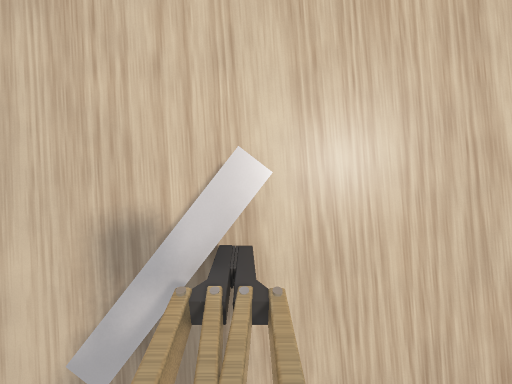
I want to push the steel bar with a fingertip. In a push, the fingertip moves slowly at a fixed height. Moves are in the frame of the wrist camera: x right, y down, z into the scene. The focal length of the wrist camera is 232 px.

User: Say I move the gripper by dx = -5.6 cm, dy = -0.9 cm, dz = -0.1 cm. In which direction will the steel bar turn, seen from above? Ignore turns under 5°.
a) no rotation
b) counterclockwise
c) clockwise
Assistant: b
